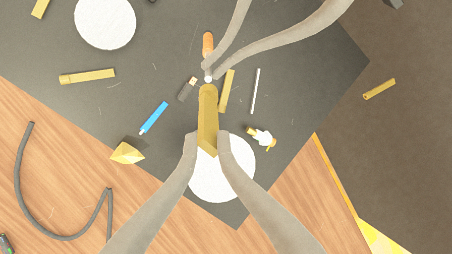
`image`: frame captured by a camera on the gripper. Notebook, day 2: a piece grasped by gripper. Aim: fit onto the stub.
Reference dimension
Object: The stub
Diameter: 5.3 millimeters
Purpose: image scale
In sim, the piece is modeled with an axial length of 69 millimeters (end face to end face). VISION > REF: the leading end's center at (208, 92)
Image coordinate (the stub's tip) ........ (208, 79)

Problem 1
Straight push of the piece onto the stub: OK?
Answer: Yes. It's lined up and straight, so guide it straight on.
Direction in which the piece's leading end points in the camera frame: [-0.05, -0.48, 0.87]
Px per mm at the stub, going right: 1.4
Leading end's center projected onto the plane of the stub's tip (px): (208, 79)
